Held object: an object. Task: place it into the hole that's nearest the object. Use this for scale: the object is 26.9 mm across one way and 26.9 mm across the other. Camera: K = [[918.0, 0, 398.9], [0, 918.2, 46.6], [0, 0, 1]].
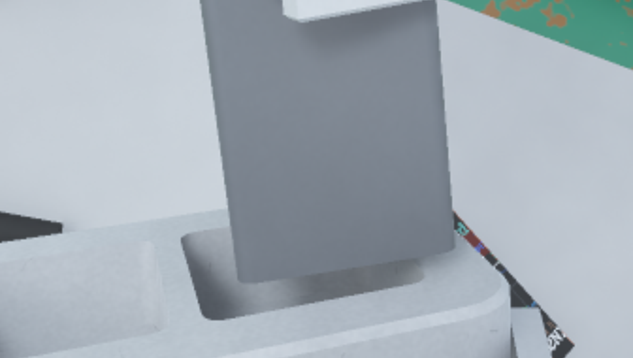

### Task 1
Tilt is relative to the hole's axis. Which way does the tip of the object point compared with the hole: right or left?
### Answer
Right
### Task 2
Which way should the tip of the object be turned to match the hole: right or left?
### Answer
Left
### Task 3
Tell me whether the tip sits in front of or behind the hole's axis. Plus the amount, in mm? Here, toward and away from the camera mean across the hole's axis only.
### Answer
2 mm behind
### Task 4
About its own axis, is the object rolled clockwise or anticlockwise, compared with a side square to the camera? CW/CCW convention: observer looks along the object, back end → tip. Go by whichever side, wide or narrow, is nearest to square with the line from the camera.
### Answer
Anticlockwise
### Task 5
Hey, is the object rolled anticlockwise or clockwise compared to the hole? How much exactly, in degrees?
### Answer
9 deg clockwise
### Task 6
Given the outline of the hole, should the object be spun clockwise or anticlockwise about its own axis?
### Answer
Anticlockwise
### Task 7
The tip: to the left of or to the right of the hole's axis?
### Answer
Right
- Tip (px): (337, 224)
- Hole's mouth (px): (295, 255)
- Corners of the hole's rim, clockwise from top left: (178, 234), (364, 204), (430, 280), (204, 323)
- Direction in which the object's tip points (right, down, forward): [0.09, 0.97, 0.22]
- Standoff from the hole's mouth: 3 mm
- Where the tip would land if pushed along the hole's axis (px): (339, 247)
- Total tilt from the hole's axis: 3 deg
